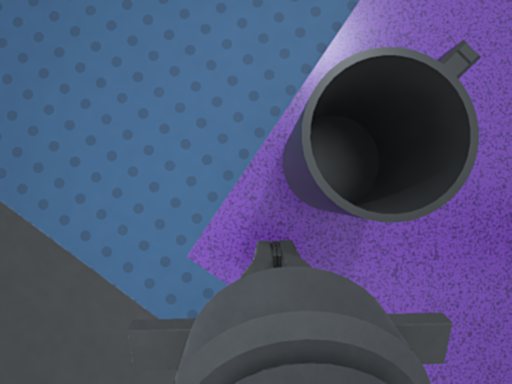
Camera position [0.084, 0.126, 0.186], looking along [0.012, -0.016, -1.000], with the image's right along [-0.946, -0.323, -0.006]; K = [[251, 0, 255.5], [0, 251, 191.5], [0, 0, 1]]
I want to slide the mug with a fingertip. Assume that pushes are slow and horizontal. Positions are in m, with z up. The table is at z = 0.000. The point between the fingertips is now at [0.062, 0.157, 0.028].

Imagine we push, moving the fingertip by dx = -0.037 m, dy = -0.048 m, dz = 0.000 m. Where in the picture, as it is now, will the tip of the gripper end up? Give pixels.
[355, 200]

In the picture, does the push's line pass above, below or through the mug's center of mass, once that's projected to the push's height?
Below it

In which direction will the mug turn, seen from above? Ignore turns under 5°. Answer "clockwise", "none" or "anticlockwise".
anticlockwise

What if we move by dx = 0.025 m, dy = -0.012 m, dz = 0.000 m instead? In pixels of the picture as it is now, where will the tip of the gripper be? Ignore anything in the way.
[243, 222]

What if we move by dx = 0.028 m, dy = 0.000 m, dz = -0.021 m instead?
[235, 234]

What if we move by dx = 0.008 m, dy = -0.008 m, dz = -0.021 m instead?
[266, 233]

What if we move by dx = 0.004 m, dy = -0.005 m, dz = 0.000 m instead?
[271, 244]

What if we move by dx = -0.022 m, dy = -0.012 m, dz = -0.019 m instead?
[308, 242]

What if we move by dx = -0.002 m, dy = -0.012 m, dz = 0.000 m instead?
[283, 237]
